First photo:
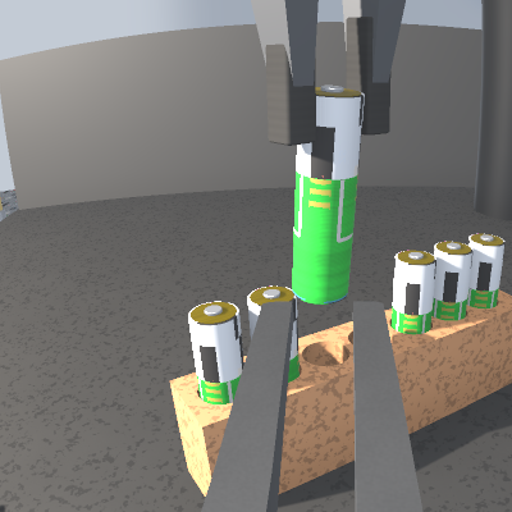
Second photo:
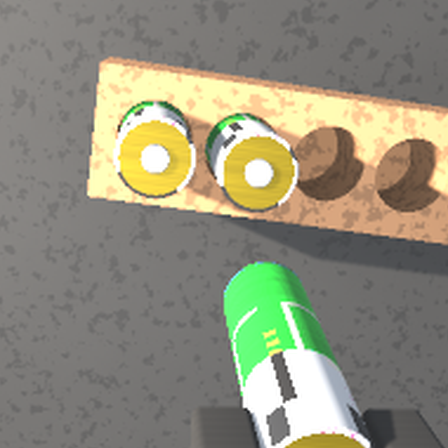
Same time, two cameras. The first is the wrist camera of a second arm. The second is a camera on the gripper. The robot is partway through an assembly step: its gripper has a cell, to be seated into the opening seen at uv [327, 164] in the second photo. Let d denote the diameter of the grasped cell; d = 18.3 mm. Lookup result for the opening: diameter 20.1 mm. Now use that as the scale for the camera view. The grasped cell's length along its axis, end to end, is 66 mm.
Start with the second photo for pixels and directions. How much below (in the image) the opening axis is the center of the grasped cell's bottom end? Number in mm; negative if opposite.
23.1
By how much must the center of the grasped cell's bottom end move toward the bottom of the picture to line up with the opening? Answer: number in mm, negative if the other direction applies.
-23.1
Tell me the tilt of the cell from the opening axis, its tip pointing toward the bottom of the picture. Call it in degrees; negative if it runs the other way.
-6
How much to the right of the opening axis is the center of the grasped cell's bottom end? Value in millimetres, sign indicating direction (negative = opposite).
-22.6
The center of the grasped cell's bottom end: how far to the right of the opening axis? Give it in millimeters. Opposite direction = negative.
-22.6
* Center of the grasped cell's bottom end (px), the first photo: [320, 291]
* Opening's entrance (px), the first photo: [325, 353]
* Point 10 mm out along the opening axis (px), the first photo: [325, 332]
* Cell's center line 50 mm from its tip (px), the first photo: [328, 141]
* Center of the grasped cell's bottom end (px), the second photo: [263, 298]
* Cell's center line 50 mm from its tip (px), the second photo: [303, 422]
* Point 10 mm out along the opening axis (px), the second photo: [336, 170]
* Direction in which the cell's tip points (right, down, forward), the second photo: [-0.04, -0.45, 0.89]
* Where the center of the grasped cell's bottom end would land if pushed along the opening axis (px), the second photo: [242, 248]
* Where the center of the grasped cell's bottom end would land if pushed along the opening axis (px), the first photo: [321, 399]
